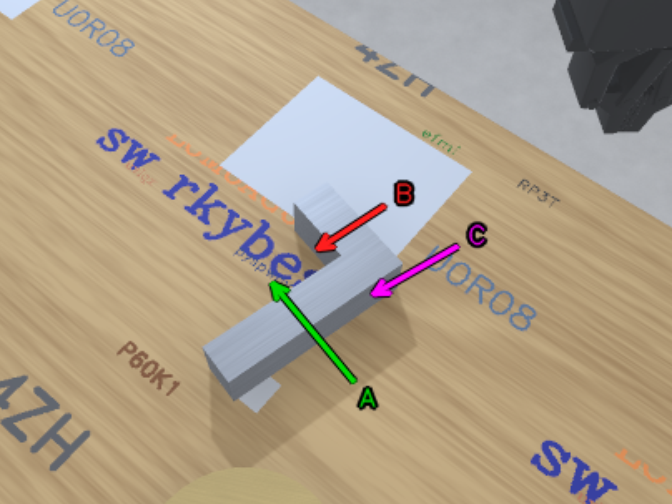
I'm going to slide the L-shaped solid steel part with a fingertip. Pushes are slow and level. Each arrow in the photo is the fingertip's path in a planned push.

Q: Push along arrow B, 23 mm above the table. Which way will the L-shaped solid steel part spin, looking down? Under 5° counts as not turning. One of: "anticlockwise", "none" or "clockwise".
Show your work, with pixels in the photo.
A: The push goes from (383, 206) to (318, 248).
In the photo, it goes mostly left.
The center of mass is at (313, 291). Projected to the push's height, it's at (313, 282).
The push's line passes above the center of mass.
Pushing left, above the center of mass, turns it counterclockwise.
Answer: anticlockwise
